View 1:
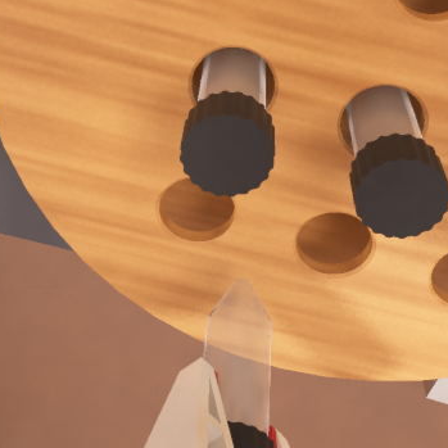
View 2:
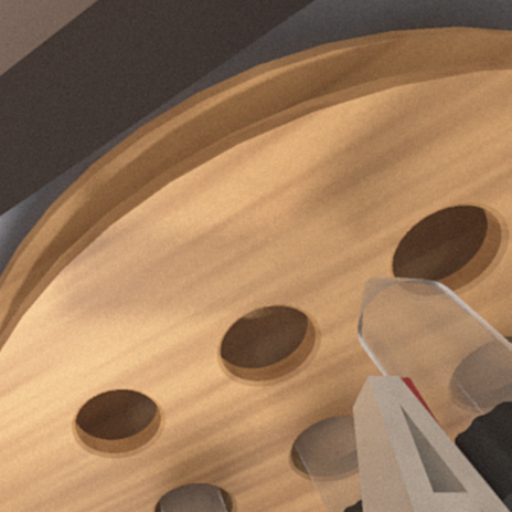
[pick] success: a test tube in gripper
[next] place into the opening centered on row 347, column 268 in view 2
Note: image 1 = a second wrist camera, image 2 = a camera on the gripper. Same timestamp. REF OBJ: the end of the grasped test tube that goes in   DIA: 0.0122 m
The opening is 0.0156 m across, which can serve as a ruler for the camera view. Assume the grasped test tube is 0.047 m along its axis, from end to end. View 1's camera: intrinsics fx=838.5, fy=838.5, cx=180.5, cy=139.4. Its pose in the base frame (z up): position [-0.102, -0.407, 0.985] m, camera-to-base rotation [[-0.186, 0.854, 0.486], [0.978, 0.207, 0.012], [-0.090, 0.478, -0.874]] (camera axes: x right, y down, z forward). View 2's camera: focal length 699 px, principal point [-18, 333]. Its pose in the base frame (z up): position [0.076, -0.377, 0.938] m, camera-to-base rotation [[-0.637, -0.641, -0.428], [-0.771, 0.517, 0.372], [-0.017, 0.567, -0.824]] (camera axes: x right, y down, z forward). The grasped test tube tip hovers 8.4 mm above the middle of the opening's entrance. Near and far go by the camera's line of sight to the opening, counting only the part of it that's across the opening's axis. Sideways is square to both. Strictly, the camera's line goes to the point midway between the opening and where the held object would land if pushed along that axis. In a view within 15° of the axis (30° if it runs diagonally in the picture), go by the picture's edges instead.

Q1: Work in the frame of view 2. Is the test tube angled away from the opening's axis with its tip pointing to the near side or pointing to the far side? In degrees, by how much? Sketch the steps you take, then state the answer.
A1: If it were straight, the test tube would be seen about 41° from end-on
It's seen about 34° from end-on
Its back end leans 41 - 34 = 7° to the near side, so its tip points to the far side
Final answer: 7° to the far side
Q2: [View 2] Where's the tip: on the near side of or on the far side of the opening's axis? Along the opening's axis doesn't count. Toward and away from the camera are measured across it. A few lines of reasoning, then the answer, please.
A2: View 2: tip at [374, 286], opening at [268, 347]
View 1: tip at [242, 283], opening at [334, 245]
Let g be the gap along the axis, d the offset away from view 2's camera, and s the offset to the right in view 2
s ≈ 17.4 mm
In view 2 it looks -1.5 mm out along the axis: 0.65 g + 0.75 d - 0.08 s = -1.5
In view 1 it looks 5.6 mm out along the axis: 0.59 g - 0.76 d - 0.28 s = 5.6
Solving: g = 8.3 mm, d = -7.3 mm
Final answer: Near side
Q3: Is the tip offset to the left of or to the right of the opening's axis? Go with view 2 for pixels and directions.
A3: Right
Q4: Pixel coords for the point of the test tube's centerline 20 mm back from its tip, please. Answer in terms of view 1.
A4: [236, 362]
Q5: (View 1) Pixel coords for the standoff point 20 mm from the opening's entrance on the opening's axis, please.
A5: [341, 309]
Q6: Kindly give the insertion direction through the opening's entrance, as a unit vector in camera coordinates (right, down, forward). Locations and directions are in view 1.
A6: [0.09, -0.48, 0.87]
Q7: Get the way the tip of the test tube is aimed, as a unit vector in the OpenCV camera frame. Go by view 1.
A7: [0.11, -0.58, 0.81]
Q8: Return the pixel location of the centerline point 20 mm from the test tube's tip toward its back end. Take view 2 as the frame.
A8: [441, 358]
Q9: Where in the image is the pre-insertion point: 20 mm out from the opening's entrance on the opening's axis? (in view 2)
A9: [313, 428]
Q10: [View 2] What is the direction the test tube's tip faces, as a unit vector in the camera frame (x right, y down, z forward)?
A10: [0.09, -0.49, 0.87]
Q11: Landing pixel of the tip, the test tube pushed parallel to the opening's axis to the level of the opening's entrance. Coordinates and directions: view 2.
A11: [350, 257]
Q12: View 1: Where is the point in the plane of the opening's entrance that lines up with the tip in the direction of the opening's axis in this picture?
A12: [243, 257]
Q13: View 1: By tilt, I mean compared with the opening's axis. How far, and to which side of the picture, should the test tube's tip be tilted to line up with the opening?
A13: 2° to the left
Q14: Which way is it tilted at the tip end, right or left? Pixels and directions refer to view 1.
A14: right
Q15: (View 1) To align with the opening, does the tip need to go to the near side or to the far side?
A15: Near side
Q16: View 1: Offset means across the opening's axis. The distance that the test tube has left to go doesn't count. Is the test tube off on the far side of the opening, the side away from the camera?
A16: Yes
